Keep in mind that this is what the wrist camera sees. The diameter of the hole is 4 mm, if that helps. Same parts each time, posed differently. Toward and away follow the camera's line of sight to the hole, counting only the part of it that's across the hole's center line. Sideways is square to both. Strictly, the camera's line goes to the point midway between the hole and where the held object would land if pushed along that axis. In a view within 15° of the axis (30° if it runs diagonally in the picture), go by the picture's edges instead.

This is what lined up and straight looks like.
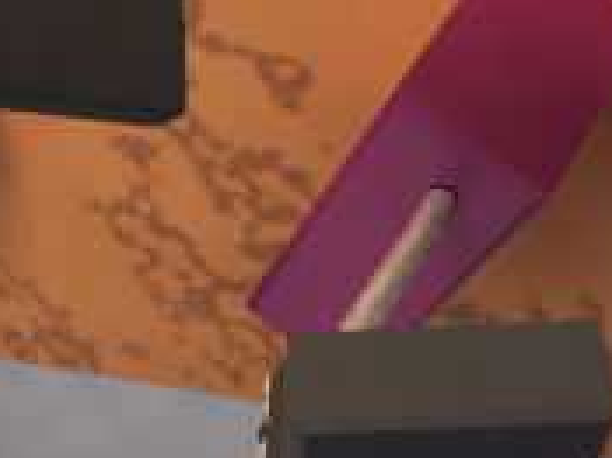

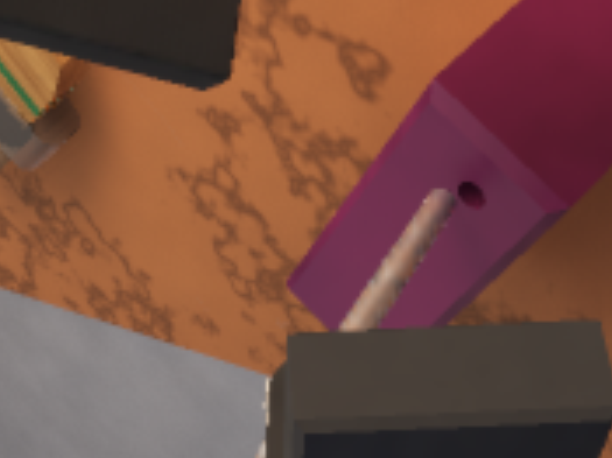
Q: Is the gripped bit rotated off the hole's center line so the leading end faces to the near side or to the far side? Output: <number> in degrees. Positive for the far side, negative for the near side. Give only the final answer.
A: 4
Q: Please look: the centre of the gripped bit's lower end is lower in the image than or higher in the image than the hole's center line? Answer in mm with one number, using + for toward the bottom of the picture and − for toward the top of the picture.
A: -2
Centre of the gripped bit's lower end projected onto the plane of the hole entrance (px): (455, 186)
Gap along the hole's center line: 2 mm

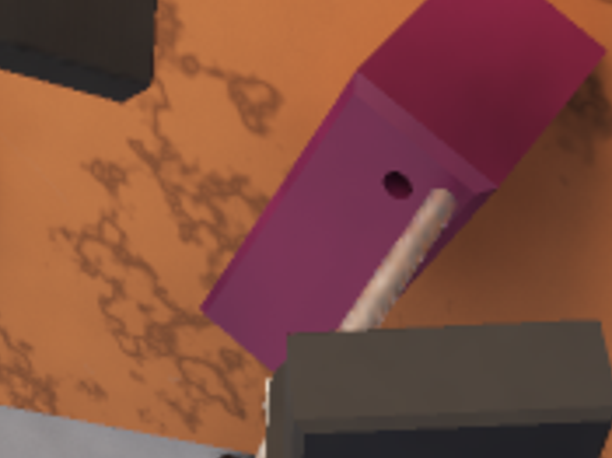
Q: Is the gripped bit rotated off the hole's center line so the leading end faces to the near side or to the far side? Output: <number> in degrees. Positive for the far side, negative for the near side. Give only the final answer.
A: -5
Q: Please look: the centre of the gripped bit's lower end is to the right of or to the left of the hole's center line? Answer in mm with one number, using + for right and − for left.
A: 5
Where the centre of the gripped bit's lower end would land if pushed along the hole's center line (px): (445, 196)
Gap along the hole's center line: 0 mm

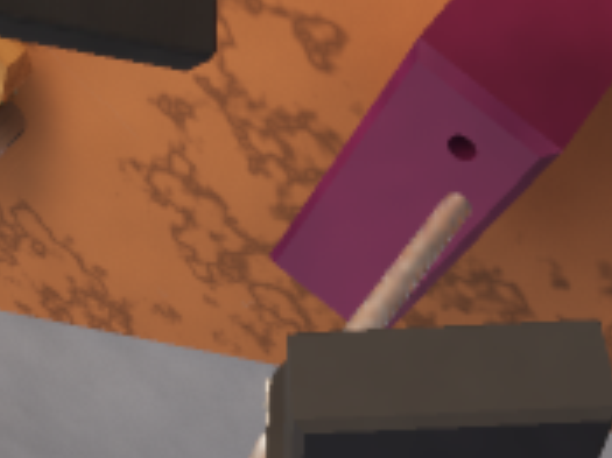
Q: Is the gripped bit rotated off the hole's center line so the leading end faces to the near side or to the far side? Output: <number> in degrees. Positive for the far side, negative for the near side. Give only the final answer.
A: 0
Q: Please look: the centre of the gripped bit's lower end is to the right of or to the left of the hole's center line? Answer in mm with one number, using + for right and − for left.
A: 4
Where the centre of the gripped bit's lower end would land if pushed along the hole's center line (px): (492, 159)
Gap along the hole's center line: 9 mm

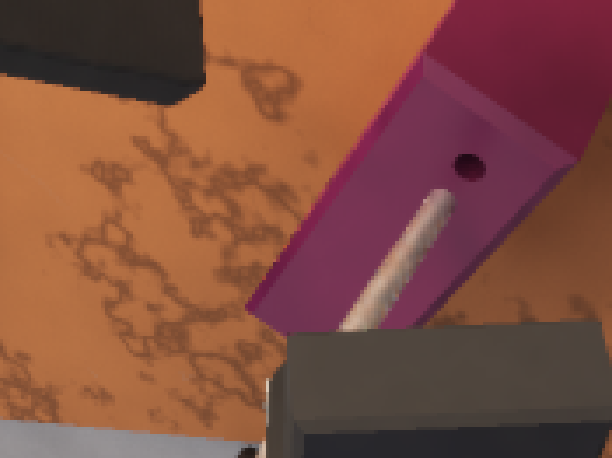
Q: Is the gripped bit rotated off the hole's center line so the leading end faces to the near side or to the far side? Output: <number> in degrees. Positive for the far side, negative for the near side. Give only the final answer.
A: -6
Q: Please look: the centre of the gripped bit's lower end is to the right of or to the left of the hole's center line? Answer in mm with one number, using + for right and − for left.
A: -1
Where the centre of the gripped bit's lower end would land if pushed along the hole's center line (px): (451, 185)
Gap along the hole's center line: 3 mm
